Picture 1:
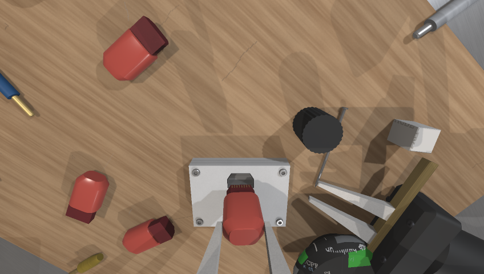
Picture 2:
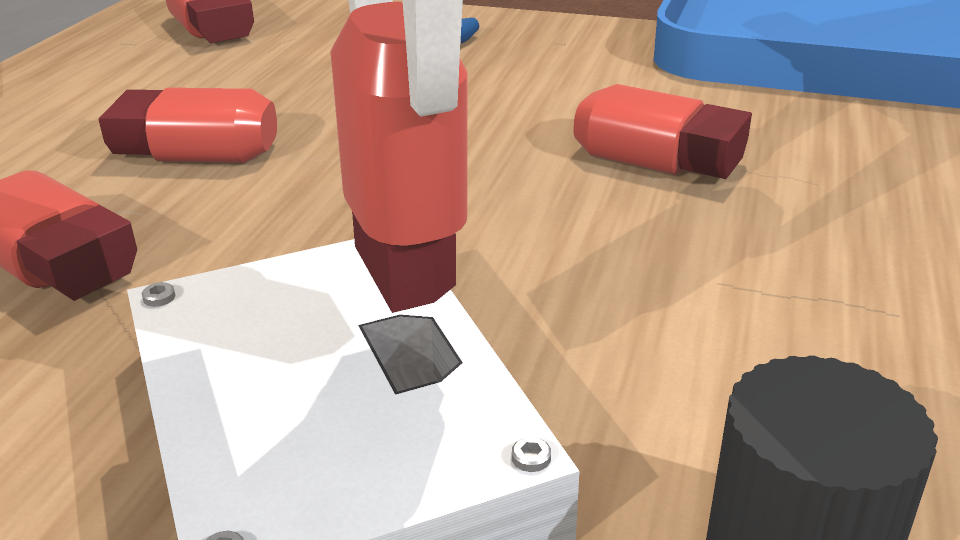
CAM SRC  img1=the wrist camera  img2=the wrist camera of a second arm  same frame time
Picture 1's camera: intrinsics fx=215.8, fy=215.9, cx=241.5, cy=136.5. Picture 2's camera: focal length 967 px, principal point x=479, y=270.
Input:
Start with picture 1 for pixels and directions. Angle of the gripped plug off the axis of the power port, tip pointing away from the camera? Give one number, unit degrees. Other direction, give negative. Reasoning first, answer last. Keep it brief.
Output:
Tip at x=240, y=192
30 mm back along its center line: x=242, y=219
If it were straight, that would be at x=240, y=219
The difference has a component of 0.1 px toward the camera
At about 1.39 px/mm, that's 0.1 / 1.39 = 0.1 mm
Its tail end leans asin(0.1 / 30) = 0° that way
Answer: 0
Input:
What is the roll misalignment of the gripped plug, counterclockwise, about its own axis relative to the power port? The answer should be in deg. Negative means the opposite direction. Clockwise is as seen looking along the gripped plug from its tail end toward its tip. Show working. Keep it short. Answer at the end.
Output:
Across its tip, its midline runs from x=226, y=192 to x=254, y=191
Matched to the power port, that would run from x=226, y=192 to x=254, y=191
So it's rolled about 0°
Answer: 0
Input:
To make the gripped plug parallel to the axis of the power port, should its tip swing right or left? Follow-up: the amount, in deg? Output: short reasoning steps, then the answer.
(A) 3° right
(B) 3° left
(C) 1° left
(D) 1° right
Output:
Tip at x=240, y=192
30 mm back along its center line: x=242, y=219
If it were straight, that would be at x=240, y=219
The difference has a component of 2.6 px right
At about 1.67 px/mm, that's 2.6 / 1.67 = 1.6 mm
Its tail end leans asin(1.6 / 30) = 3° that way, so its tip points left
Answer: A
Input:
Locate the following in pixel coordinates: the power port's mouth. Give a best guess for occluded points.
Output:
x=240, y=180
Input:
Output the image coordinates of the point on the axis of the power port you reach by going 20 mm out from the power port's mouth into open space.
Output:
x=240, y=194
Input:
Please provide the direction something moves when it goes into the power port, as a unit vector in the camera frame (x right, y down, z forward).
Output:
[0.00, -0.31, 0.95]
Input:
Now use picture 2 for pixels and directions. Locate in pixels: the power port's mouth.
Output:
x=412, y=348
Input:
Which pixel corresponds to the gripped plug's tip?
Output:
x=407, y=271
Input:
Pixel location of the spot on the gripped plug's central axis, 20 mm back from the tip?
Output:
x=402, y=168
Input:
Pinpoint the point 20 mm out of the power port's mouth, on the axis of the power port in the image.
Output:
x=405, y=254
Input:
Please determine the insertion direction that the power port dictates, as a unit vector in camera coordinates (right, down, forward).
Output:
[0.02, 0.84, 0.55]
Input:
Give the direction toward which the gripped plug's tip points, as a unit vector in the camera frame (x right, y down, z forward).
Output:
[-0.01, 0.81, 0.59]
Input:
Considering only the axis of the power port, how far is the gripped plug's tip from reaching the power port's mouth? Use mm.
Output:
16.5 mm
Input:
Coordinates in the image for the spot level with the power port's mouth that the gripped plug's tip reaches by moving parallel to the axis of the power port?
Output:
x=412, y=348
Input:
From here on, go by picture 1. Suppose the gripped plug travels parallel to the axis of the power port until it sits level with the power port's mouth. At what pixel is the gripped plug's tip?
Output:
x=240, y=180
